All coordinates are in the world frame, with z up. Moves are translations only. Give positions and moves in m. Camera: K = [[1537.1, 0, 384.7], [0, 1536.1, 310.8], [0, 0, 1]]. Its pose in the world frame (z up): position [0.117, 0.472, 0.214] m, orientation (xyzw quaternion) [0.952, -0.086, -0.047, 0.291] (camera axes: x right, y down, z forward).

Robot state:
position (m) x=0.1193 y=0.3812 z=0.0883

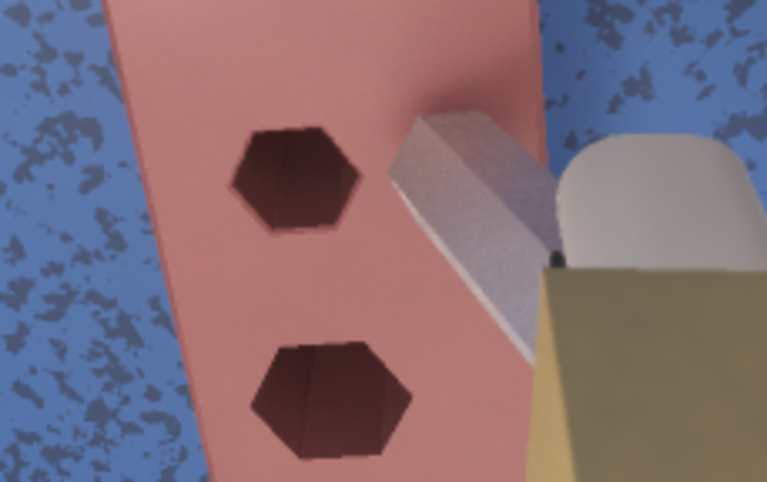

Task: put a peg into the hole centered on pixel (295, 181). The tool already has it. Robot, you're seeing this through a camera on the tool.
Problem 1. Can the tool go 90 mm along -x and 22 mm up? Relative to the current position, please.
x=-0.0900 y=0.0000 z=0.0220
